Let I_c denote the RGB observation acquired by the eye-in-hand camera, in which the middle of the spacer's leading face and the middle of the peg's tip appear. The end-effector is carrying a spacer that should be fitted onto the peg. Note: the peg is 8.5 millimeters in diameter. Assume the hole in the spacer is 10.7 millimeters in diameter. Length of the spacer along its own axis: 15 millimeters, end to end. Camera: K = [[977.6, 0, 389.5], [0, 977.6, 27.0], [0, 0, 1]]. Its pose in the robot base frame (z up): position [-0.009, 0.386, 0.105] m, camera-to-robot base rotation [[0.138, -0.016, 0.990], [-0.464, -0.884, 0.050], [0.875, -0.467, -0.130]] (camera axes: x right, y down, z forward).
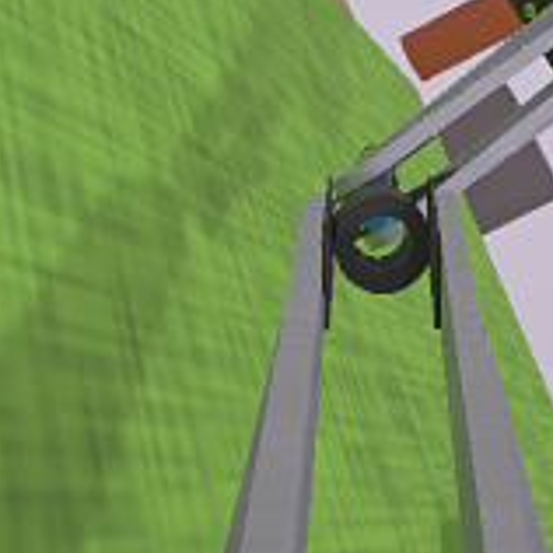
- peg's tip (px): [376, 213]
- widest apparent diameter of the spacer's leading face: 93 px
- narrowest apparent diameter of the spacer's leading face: 91 px
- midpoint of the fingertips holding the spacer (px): [380, 217]
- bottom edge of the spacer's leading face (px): [378, 276]
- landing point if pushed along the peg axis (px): [378, 221]
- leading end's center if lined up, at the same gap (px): [376, 221]

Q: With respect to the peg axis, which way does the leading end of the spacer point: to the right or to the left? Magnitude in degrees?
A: 4.3° left

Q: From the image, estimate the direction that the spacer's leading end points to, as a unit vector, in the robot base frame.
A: [0.97, 0.07, -0.22]

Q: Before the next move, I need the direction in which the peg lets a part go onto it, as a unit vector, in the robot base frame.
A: [0.99, 0.04, -0.15]

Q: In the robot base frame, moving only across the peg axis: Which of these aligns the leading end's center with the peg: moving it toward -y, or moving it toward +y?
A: +y

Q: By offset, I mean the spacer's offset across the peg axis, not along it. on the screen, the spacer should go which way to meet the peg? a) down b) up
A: b

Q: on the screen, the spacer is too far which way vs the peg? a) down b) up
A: a
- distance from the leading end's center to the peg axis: 2 mm
